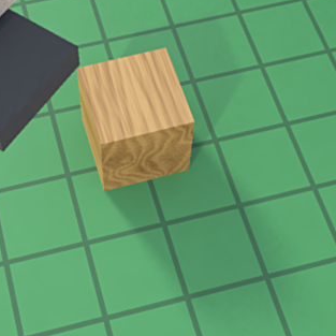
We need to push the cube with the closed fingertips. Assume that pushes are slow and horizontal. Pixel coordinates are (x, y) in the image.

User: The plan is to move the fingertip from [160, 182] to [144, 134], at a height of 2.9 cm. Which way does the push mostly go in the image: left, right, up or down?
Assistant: up

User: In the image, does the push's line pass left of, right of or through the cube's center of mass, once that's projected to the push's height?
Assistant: Through it

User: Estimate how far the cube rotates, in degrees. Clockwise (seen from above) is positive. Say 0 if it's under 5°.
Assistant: 0
